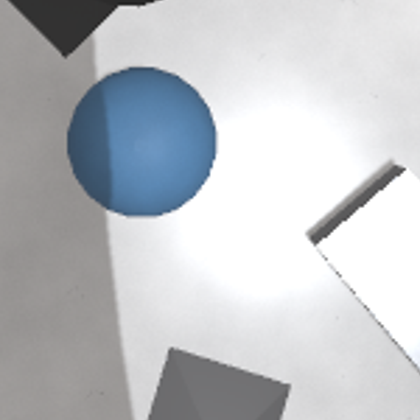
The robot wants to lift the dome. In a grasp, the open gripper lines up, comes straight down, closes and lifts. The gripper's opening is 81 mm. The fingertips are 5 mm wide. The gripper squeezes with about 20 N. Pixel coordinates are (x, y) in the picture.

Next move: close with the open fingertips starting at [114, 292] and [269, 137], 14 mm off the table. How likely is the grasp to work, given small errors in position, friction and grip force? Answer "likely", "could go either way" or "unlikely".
unlikely
